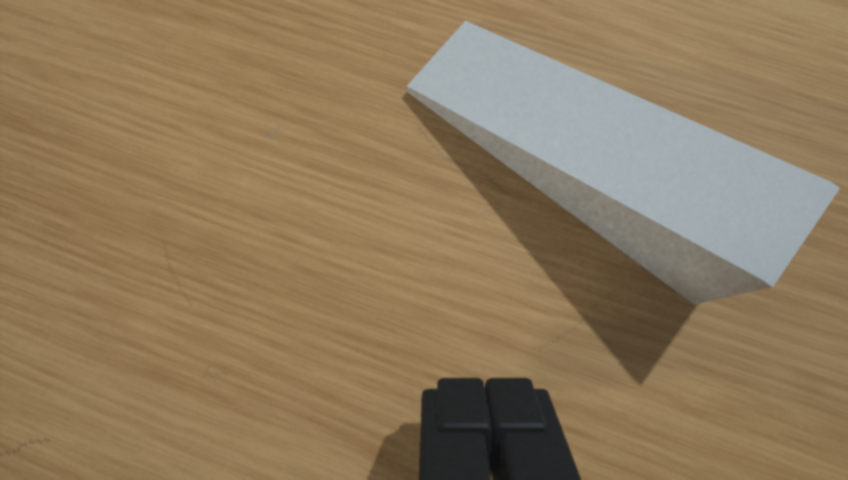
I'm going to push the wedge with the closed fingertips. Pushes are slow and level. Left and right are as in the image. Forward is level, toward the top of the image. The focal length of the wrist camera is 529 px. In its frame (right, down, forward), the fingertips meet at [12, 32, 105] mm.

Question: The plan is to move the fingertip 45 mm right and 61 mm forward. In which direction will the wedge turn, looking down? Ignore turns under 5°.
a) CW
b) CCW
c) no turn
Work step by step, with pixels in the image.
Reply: The push goes from [483, 403] to [678, 119].
In the image, it goes mostly up.
The center of mass is at [625, 170]. Projected to the push's height, it's at [630, 165].
The push's line passes right of the center of mass.
Pushing up, right of the center of mass, turns it counterclockwise.
Answer: b

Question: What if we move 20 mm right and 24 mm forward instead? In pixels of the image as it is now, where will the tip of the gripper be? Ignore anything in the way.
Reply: [576, 284]

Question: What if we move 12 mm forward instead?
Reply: [482, 344]
